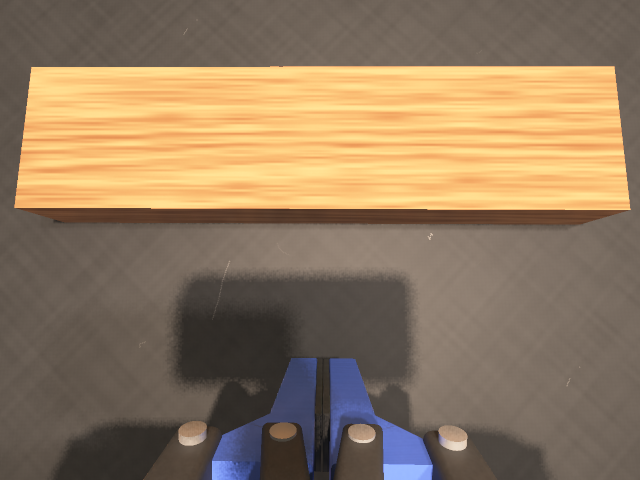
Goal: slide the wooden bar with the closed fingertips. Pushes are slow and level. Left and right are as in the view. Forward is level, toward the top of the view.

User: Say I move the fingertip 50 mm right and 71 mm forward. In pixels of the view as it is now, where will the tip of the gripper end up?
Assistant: [499, 120]

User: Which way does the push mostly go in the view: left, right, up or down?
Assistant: up

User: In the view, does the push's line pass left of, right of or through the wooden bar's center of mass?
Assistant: Right of it

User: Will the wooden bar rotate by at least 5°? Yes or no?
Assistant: Yes
